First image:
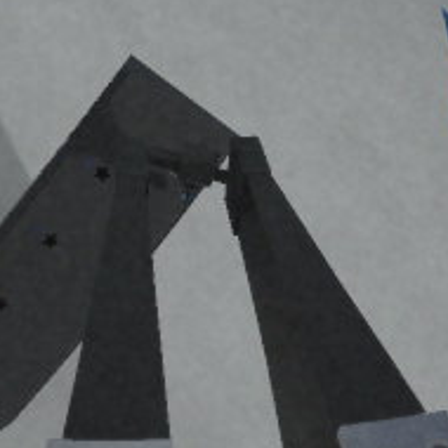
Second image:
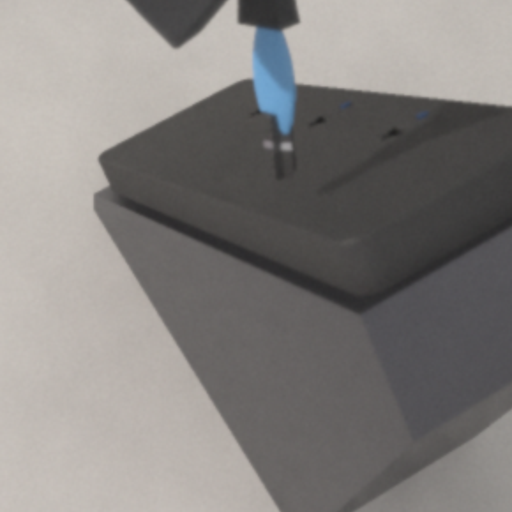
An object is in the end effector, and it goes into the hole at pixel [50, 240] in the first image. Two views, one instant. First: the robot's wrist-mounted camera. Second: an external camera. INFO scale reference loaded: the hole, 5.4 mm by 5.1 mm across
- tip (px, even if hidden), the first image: (184, 194)
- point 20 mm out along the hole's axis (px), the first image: (45, 256)
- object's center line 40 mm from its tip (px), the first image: (197, 168)
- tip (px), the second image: (282, 175)
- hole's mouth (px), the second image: (318, 120)
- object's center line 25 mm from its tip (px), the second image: (267, 9)
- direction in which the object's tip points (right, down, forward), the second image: [0.13, 0.90, 0.41]
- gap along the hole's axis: 6 mm
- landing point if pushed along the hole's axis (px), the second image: (297, 209)
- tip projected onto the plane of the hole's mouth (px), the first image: (182, 191)

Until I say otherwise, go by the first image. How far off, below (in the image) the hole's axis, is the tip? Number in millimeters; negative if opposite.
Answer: -15

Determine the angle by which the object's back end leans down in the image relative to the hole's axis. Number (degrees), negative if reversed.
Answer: -18

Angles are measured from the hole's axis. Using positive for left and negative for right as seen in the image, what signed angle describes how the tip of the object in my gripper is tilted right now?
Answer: -2°

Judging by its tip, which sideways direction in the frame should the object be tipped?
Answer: Left

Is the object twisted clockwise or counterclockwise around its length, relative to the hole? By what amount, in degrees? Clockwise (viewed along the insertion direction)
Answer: Hard to tell from this view: probably between 7° counterclockwise and 37° counterclockwise. A closer look or another angle would help.

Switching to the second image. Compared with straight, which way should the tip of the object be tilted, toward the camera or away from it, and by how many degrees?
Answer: Toward the camera, 8°

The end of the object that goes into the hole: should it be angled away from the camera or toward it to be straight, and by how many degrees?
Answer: Toward the camera, 8°

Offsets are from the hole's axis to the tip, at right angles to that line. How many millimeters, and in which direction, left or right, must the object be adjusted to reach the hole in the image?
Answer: 9 mm, right

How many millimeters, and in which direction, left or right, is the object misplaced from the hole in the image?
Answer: 9 mm, left
